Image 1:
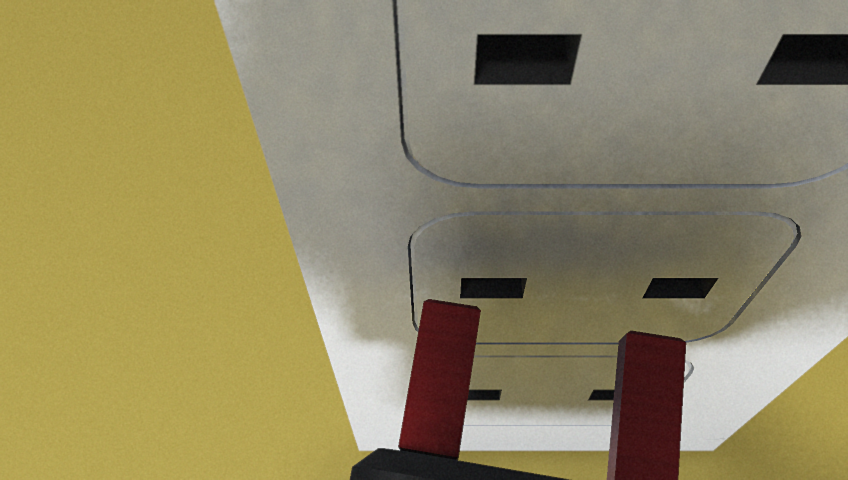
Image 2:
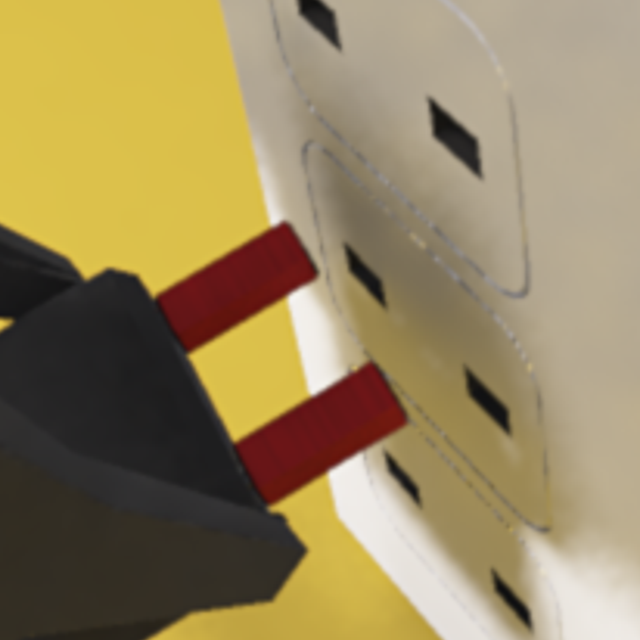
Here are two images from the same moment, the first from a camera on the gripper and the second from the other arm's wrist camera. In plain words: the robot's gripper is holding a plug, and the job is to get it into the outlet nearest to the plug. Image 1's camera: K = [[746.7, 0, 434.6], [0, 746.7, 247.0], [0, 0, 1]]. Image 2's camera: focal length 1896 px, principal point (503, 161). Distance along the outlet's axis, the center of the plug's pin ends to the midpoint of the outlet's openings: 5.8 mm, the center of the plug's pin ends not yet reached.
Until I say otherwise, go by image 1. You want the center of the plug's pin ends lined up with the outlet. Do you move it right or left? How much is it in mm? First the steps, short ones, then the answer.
Tip at (551, 321), outlet at (586, 288)
Gap along the axis ≈ 5.8 mm
Pushed straight in, it lands at (547, 275)
Its miss has a component of 36.9 px left
Scale that way ≈ 8.75 px/mm
Offset = 36.9 / 8.75 = 4.2 mm
Final answer: Right, 4.2 mm
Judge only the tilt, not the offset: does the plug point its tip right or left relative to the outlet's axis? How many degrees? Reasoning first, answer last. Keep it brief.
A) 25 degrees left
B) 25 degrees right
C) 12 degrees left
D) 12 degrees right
Tip at (551, 321)
10 mm back along its center line: (540, 412)
If it were straight, that would be at (559, 409)
The difference has a component of 19.2 px left
At about 9.64 px/mm, that's 19.2 / 9.64 = 2.0 mm
Its tail end leans asin(2.0 / 10) = 12° that way, so its tip points right
Final answer: D
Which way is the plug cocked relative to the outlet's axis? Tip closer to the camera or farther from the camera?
Closer
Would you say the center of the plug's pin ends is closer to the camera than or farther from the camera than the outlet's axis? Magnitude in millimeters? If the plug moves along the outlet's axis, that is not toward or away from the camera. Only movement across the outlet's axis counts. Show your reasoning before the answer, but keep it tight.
Image 1: tip at (551, 321), outlet at (586, 288)
Image 2: tip at (347, 315), outlet at (424, 336)
Let g be the gap along the axis, d the offset away from image 1's camera, and s the offset to the right in image 1
s ≈ -4.2 mm
In image 1 it looks 3.2 mm out along the axis: 0.89 g + 0.45 d + 0.01 s = 3.2
In image 2 it looks -6.0 mm across the axis (down is positive): 0.74 d + 0.67 s = -6.0
Solving: g = 5.8 mm, d = -4.3 mm
Final answer: Closer, 4.3 mm
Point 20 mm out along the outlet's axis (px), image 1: (605, 459)
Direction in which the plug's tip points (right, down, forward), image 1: [0.16, -0.93, 0.32]
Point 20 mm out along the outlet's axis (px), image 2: (261, 437)
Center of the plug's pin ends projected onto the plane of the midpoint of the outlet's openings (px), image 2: (393, 287)
